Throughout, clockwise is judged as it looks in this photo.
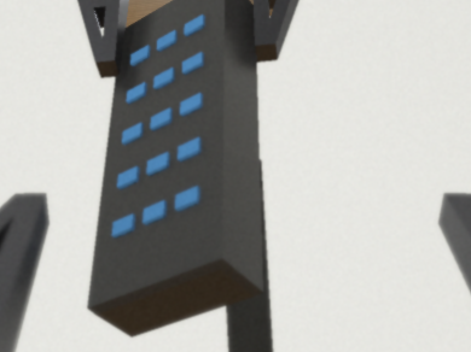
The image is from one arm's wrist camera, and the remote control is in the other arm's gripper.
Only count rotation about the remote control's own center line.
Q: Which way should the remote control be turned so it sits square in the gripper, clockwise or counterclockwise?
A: Clockwise
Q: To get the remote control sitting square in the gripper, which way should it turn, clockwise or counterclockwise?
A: Clockwise
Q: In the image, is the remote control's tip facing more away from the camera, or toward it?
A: Toward
